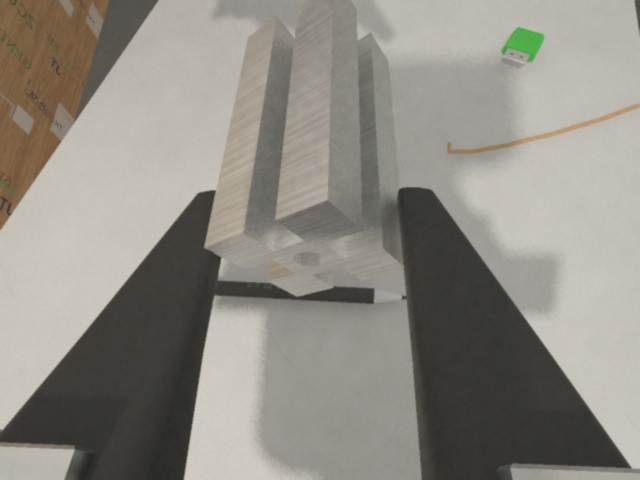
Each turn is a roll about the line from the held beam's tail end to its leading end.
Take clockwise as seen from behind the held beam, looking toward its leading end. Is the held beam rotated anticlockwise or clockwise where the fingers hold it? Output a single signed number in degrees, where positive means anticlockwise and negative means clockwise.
+32
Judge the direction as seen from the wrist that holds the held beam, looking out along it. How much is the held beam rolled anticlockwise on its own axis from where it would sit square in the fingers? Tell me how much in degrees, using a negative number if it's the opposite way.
+32
